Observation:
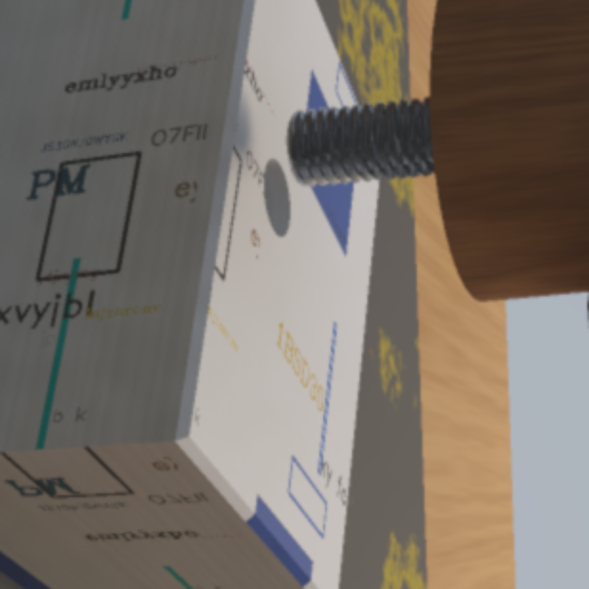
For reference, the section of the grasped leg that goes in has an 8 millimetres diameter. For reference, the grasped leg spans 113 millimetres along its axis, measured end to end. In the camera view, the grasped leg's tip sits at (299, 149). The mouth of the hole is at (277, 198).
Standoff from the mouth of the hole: 4.7 mm
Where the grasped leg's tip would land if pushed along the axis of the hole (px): (258, 154)

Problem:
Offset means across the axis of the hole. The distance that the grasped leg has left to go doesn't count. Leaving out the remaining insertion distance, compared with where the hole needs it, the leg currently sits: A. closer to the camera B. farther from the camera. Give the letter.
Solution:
A

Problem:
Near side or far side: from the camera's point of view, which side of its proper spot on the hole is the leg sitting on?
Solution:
Near side
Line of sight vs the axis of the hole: 71°
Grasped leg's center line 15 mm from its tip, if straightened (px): (436, 131)

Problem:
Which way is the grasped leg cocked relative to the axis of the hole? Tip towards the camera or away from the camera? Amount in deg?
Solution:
4° away

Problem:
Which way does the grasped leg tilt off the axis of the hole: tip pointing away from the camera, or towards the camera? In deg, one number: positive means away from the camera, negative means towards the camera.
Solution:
4

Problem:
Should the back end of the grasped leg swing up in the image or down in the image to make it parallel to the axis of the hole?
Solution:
Up

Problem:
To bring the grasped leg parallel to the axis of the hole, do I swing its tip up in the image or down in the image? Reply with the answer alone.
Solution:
Down
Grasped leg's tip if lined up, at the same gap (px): (317, 193)
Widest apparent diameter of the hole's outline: 80 px
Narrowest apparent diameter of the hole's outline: 25 px
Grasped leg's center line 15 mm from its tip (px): (434, 136)
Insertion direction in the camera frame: [-0.95, 0.03, 0.30]
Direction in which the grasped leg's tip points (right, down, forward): [-0.94, -0.02, 0.35]
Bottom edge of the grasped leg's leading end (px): (303, 186)
